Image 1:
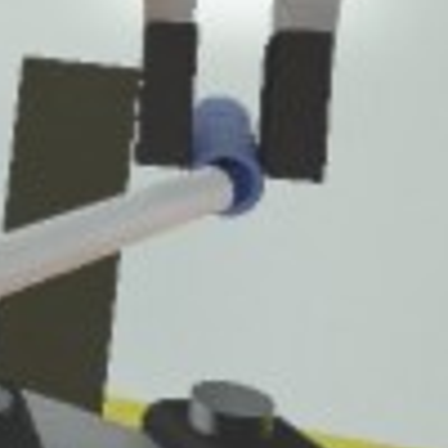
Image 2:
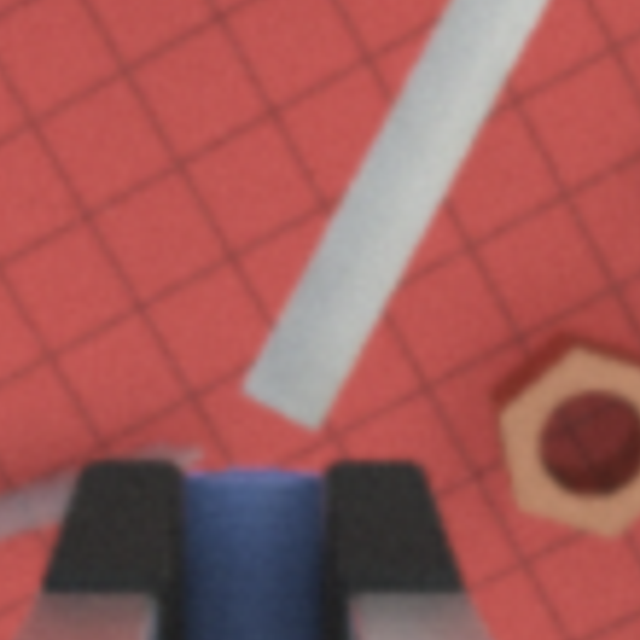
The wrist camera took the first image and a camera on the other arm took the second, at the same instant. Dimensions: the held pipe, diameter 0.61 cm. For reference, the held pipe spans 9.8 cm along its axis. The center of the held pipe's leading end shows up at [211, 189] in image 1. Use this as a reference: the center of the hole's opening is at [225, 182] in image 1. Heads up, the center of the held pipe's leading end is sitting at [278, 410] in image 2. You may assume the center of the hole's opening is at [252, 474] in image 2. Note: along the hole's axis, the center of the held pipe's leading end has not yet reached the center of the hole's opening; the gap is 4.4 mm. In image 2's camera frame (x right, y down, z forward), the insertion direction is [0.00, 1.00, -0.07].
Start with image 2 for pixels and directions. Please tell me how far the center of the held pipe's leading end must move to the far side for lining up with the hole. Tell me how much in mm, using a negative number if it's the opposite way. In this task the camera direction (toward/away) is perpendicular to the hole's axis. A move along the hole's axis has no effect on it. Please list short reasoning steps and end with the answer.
Image 2: tip at [278, 410], hole at [252, 474]
Image 1: tip at [211, 189], hole at [225, 182]
Let g be the gap along the axis, d the offset away from image 2's camera, and s the offset to the right in image 2
s ≈ 1.8 mm
In image 2 it looks 4.4 mm out along the axis: 1.0 g + 0.08 d = 4.4
In image 1 it looks 0.8 mm out along the axis: 0.26 g + 0.95 d - 0.17 s = 0.8
Solving: g = 4.4 mm, d = 0.0 mm
Answer: 0.0
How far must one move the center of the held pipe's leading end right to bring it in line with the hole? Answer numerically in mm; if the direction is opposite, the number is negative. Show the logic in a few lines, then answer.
Tip at [278, 410], hole at [252, 474]
Gap along the axis ≈ 4.4 mm
Pushed straight in, it lands at [278, 474]
Its miss has a component of 26.4 px right
Scale that way ≈ 14.26 px/mm
Offset = 26.4 / 14.26 = 1.9 mm
Answer: -1.9
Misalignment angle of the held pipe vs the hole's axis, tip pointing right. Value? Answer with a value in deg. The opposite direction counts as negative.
-28
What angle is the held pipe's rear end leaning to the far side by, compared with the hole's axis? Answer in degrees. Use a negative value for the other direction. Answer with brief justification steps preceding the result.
If it were straight, the held pipe would be seen about 88° from end-on
It's seen about 89° from end-on
Its rear end leans 89 - 88 = 1° to the far side, so its tip points to the near side
Answer: 1
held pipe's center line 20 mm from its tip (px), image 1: [130, 218]
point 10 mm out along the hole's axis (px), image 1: [227, 202]
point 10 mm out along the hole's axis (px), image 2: [252, 331]
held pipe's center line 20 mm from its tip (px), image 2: [412, 162]
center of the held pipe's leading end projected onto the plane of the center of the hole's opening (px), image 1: [211, 180]
